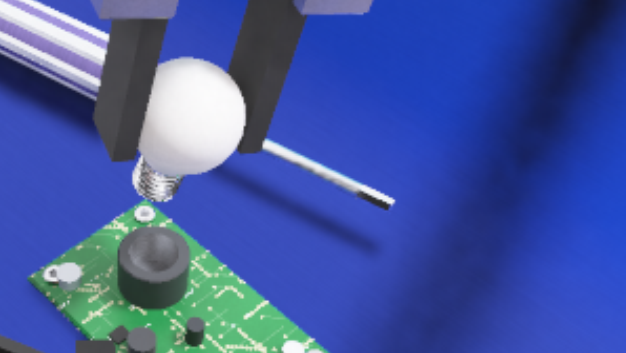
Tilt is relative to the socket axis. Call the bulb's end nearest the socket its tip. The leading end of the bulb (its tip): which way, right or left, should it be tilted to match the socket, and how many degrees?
Right, 13.7°
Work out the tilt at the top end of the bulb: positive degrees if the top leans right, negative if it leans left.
+13.7°
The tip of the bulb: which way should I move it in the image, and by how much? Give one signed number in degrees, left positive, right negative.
-13.7°
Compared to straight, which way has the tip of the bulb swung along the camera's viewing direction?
Away from the camera
